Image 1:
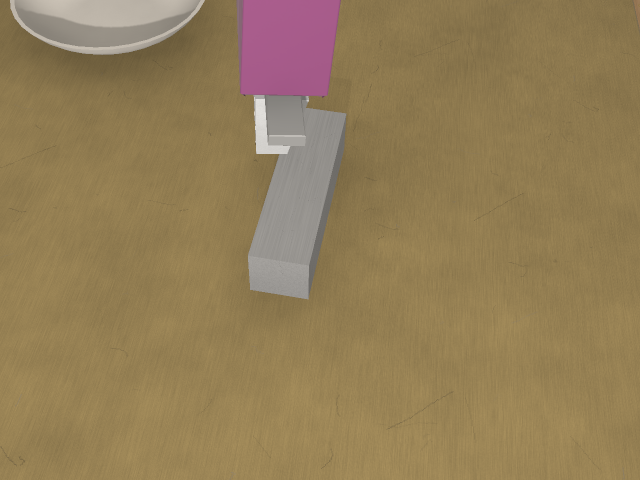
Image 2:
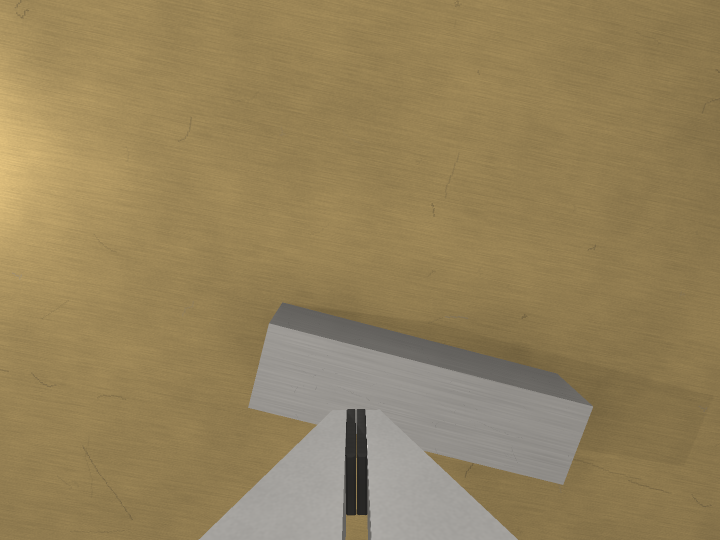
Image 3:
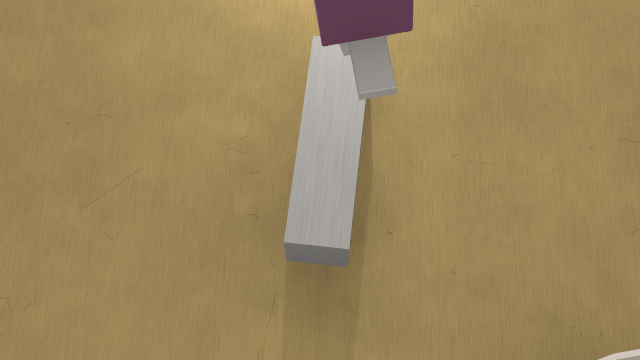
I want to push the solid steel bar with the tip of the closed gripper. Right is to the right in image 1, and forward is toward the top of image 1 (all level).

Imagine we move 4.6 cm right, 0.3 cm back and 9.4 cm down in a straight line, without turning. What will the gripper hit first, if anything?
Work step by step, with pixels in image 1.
Path of the gripper's tip: (271, 147) to (350, 264)
Height above the table: 8.1 cm to -1.3 cm
After 5.7 cm, a finger hits the solid steel bar at (323, 208).
Answer: The solid steel bar
